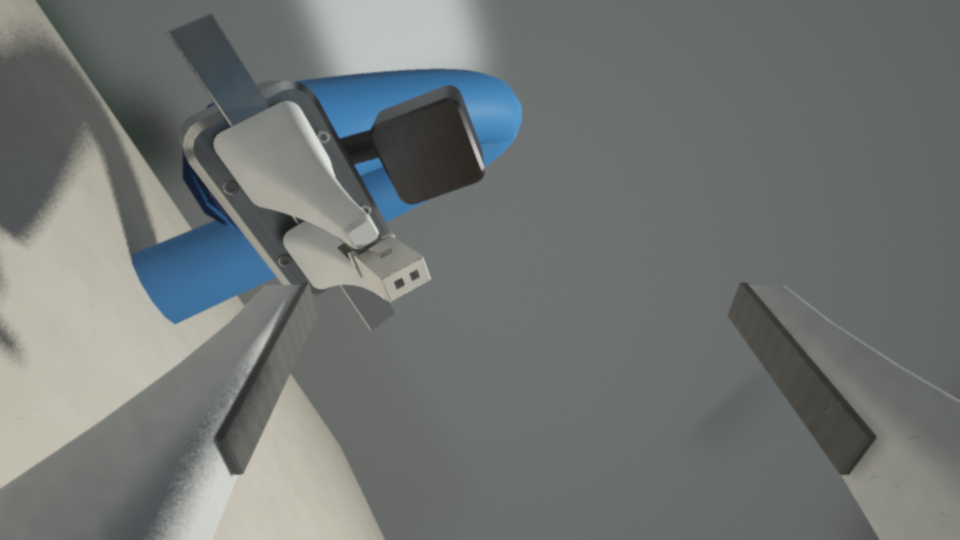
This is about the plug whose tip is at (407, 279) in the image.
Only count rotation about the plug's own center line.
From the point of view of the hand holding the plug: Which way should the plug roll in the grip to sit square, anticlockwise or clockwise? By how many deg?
clockwise, 7 deg
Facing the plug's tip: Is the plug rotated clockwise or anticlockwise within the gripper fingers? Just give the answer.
clockwise
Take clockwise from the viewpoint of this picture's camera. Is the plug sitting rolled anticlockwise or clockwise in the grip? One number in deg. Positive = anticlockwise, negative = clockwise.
-7
